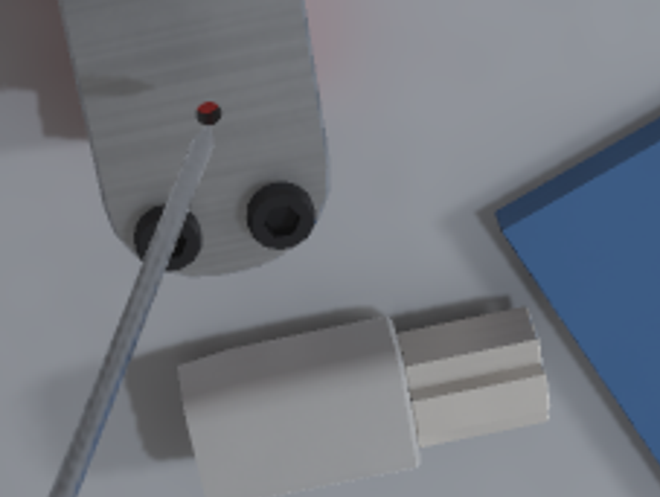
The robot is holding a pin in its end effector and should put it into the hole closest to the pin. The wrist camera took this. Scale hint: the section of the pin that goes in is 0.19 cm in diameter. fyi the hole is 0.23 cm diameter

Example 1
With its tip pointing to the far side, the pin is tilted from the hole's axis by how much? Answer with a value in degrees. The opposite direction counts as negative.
-1
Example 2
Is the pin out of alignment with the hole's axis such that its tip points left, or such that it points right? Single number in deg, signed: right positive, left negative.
16
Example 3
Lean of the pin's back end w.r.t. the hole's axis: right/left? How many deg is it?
16 degrees left
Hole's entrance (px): (208, 113)
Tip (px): (209, 126)
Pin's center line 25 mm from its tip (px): (148, 280)
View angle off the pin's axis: 30 degrees
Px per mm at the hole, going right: 11.4
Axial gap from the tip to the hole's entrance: 6.6 mm
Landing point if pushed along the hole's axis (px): (203, 95)
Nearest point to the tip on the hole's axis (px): (214, 145)
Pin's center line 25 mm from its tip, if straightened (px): (234, 263)
